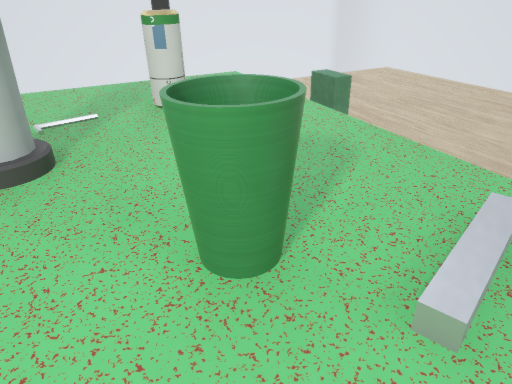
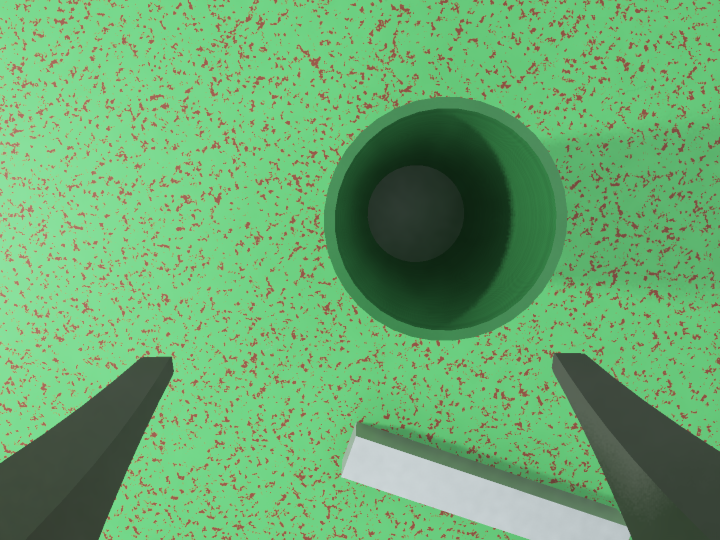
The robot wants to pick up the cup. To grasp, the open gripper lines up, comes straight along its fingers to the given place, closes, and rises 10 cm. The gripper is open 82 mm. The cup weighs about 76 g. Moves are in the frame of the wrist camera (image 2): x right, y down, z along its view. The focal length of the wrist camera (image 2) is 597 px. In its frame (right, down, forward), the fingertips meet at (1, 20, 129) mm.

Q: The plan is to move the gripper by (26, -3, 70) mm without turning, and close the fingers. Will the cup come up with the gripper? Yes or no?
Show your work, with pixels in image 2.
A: Open fingertips: (316, 321) and (562, 319)
Their height above the table: 105 mm
Way in: clear.
The fingers overlap it by 4 mm from their tips.
They meet a corner or a slope.
That's too steep for friction to hold.
Answer: No
